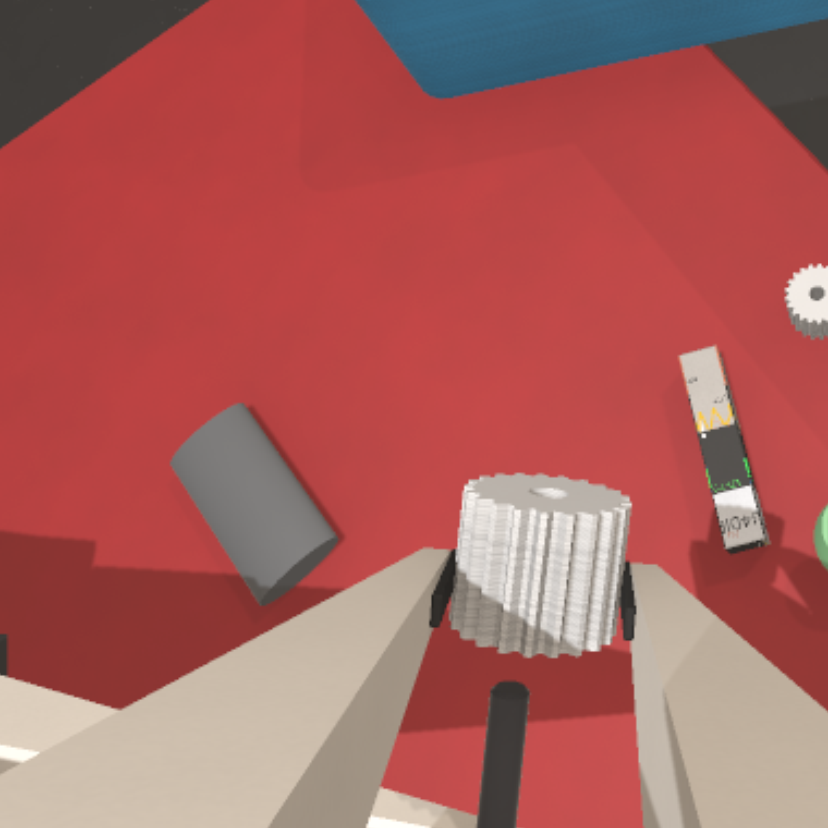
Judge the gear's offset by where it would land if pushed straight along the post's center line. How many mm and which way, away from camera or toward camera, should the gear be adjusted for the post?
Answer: 3 mm toward the camera.
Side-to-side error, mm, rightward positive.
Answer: 2 mm
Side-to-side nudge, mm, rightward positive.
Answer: -2 mm
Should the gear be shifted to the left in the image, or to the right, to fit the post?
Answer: It should be shifted to the left.
